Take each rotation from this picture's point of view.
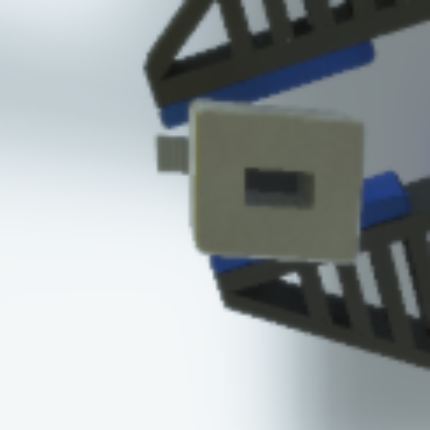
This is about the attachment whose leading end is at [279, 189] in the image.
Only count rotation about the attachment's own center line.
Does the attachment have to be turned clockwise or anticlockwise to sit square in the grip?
Anticlockwise
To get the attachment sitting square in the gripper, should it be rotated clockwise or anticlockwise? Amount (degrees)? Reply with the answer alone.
21 degrees anticlockwise
